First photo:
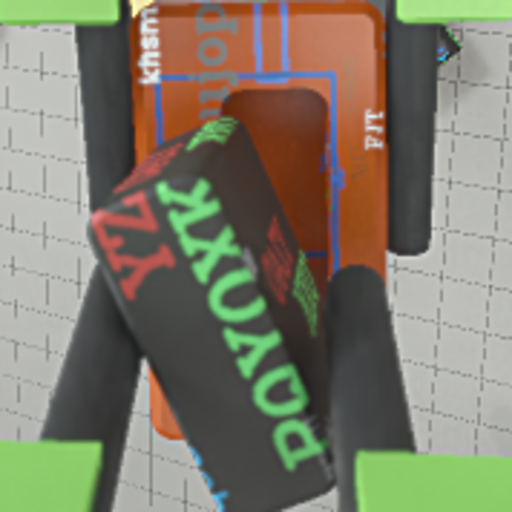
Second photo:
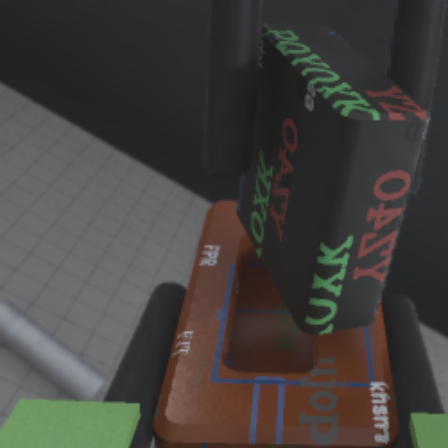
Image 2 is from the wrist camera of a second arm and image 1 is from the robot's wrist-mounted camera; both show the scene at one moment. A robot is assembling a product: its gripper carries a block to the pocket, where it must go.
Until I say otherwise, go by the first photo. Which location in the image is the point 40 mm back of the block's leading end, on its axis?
(220, 342)
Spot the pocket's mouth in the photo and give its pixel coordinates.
(277, 225)
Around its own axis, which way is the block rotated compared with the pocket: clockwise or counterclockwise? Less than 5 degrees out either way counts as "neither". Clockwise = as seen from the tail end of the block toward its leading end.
counterclockwise
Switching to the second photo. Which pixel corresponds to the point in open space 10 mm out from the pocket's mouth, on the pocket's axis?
(277, 255)
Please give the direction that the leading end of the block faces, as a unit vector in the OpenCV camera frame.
[-0.19, 0.85, 0.49]
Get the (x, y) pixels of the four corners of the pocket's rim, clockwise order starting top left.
(240, 231), (316, 235), (319, 374), (218, 371)
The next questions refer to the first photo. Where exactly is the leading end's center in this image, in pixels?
(249, 252)
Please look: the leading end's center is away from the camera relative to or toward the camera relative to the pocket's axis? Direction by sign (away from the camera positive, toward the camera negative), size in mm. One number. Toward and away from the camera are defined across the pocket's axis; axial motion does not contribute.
2.8
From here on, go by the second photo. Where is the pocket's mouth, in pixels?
(274, 293)
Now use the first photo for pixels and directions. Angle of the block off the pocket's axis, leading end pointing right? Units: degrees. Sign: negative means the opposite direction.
5
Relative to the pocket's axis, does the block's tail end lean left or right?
left
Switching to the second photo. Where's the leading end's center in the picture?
(299, 263)
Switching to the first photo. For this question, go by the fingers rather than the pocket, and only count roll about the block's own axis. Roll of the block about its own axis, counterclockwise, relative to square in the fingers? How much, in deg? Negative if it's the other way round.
27
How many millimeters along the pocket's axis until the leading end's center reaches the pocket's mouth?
6.3 mm
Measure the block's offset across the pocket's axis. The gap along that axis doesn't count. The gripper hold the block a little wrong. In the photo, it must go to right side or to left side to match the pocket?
Right side
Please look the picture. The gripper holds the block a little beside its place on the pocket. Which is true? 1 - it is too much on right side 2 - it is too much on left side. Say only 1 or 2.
2
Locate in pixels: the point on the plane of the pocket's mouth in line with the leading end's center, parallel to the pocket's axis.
(249, 241)
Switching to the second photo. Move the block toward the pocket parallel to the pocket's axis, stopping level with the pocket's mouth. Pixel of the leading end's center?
(297, 286)
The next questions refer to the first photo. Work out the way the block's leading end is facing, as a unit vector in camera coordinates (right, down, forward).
[0.00, -0.20, 0.98]
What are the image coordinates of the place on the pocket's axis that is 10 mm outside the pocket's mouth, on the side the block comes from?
(278, 241)
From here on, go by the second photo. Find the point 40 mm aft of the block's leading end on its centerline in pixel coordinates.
(331, 90)
